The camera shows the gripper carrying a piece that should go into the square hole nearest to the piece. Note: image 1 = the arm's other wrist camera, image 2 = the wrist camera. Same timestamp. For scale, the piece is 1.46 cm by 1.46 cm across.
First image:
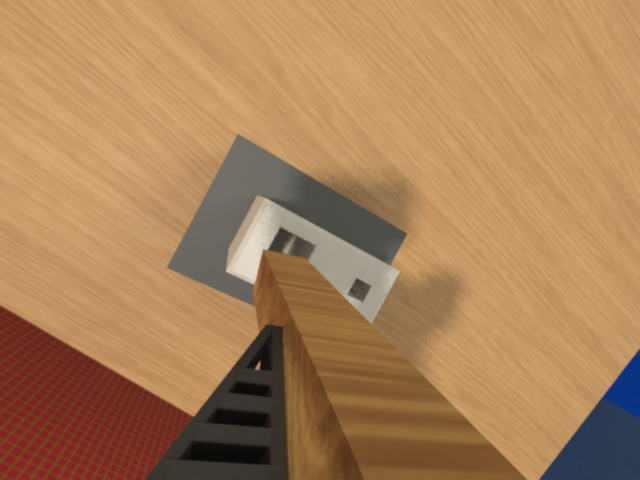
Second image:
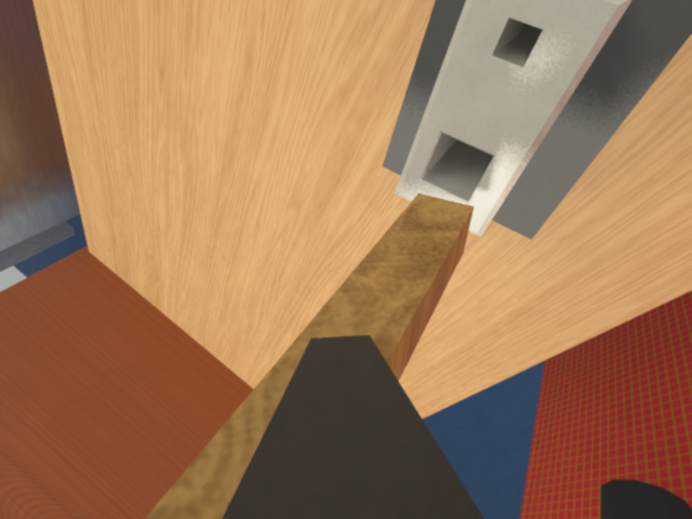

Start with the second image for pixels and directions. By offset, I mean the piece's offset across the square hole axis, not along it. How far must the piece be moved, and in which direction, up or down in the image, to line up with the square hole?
6 mm up

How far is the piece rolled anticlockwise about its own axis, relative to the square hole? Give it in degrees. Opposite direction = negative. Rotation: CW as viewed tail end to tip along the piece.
+15

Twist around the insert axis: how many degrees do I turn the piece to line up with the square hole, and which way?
15°, clockwise

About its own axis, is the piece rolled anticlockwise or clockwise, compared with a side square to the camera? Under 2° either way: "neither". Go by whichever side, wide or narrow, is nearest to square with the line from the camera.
Anticlockwise

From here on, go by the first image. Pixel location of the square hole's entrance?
(288, 254)

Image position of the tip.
(279, 274)

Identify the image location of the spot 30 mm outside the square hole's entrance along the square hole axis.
(302, 272)

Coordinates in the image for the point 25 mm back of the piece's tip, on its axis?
(290, 296)

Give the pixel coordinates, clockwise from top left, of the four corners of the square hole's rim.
(280, 227), (315, 245), (296, 281), (260, 263)

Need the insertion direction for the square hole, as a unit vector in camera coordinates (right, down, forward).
[-0.24, -0.14, 0.96]

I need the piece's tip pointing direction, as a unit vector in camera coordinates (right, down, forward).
[-0.24, -0.14, 0.96]

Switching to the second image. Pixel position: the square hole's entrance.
(455, 169)

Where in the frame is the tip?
(442, 222)

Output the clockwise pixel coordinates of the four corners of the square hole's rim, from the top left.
(441, 133), (493, 156), (468, 202), (421, 179)

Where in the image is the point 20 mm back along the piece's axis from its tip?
(415, 262)

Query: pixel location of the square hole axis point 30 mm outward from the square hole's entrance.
(421, 213)

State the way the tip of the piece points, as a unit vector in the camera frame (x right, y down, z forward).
[0.49, -0.54, 0.68]

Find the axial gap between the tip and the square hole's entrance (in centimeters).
2.2

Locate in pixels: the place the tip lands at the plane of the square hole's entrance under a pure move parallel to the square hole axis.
(464, 188)

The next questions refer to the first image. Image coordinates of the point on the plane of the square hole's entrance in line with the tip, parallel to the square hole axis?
(272, 260)

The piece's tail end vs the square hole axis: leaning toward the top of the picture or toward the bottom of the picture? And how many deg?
0°

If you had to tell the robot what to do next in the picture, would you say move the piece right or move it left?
I'd say move it right.

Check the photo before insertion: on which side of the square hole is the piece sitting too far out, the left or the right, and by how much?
The left, 7 mm

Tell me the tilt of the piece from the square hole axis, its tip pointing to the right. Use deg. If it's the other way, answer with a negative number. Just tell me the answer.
0
